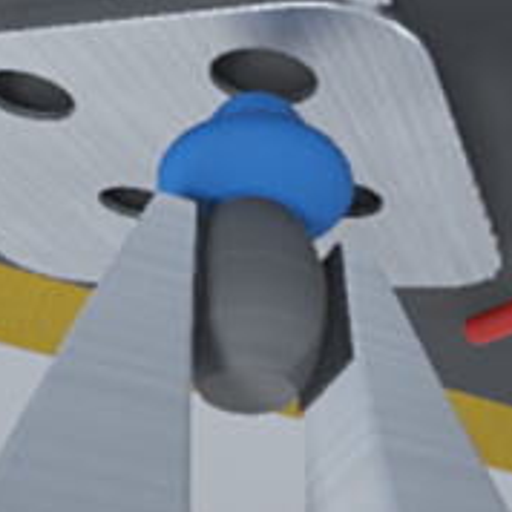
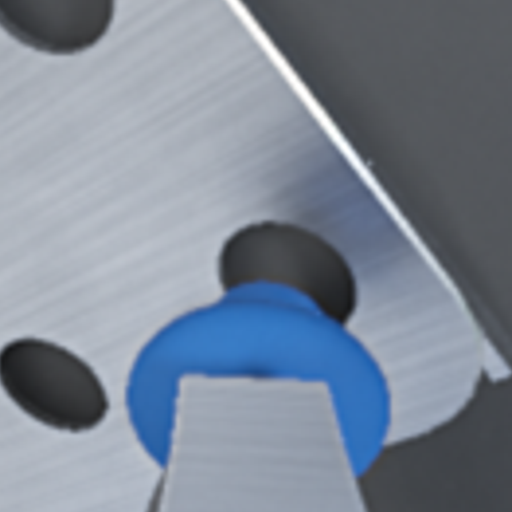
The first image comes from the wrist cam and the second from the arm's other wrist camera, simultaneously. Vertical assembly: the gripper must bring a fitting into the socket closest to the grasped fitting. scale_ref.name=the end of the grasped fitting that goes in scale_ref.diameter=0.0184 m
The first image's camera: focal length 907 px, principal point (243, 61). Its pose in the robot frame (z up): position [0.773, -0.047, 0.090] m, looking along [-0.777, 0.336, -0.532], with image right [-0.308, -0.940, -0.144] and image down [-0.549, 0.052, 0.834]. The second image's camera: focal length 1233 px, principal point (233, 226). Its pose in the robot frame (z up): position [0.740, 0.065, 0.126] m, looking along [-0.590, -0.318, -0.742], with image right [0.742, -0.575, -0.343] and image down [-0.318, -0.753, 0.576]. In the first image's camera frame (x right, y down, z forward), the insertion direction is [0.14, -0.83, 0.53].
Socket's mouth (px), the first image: (263, 78)
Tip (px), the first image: (256, 122)
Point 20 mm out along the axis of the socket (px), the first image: (246, 181)
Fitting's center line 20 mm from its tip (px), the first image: (253, 218)
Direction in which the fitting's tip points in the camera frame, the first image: [0.04, -0.69, 0.72]
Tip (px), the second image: (265, 326)
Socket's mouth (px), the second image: (286, 282)
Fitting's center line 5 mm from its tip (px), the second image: (262, 354)
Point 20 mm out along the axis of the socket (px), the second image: (234, 384)
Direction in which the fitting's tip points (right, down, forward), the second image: [0.09, -0.63, 0.77]
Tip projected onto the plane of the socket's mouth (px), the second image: (287, 283)
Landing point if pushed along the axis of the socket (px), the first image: (263, 78)
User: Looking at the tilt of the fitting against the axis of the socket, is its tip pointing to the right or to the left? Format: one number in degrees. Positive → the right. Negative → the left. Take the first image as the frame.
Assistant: -5
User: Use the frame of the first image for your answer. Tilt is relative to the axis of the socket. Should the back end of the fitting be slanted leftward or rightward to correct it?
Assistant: It should be slanted leftward.
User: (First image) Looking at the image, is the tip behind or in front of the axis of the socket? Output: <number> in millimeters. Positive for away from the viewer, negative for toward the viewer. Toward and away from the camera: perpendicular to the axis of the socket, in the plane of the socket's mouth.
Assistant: -0.2
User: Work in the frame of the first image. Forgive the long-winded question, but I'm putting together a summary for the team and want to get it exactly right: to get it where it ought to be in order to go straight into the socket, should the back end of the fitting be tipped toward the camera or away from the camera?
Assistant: Away
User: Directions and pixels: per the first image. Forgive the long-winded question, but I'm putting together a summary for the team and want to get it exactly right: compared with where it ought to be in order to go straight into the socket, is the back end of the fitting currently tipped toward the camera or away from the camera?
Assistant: Toward
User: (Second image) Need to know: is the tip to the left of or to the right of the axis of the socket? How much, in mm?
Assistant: 0.2 mm right
